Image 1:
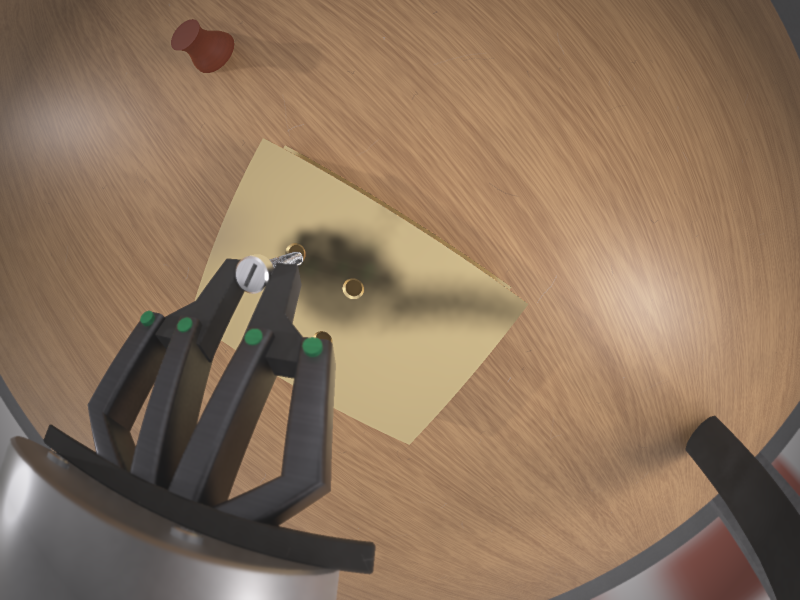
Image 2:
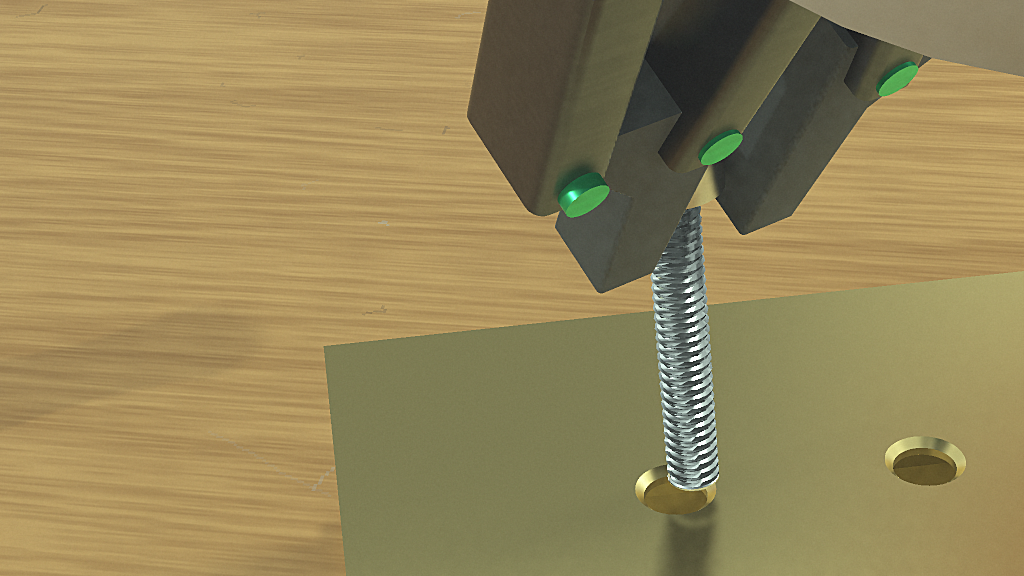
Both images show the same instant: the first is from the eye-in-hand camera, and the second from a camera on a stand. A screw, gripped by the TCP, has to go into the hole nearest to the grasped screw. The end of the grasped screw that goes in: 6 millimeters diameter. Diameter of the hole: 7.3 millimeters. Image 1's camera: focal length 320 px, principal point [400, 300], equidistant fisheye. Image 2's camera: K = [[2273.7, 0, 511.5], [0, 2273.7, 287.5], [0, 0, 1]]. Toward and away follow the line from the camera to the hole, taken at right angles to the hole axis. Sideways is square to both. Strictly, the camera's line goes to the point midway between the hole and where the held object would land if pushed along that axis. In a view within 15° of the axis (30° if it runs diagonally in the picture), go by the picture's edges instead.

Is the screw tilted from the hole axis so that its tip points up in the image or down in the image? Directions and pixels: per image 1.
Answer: down
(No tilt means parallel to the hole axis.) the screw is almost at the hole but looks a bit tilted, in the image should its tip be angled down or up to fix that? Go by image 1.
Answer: its tip should be angled up.
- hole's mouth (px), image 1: [295, 253]
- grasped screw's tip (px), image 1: [296, 258]
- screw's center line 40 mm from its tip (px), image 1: [254, 274]
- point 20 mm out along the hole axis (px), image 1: [277, 264]
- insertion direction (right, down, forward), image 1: [0.02, -0.33, 0.95]
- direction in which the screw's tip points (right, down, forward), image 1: [0.02, -0.24, 0.97]
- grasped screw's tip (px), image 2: [693, 477]
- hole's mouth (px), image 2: [675, 488]
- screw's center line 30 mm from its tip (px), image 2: [675, 245]
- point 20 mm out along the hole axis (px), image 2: [675, 345]
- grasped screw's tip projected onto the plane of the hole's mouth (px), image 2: [693, 491]
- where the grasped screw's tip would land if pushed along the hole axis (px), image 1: [298, 257]
